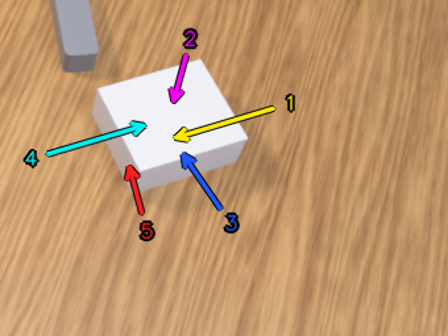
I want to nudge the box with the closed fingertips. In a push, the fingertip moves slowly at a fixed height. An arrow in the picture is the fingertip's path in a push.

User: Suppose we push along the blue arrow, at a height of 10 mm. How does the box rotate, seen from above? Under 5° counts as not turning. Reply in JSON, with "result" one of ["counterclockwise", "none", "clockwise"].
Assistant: {"result": "none"}
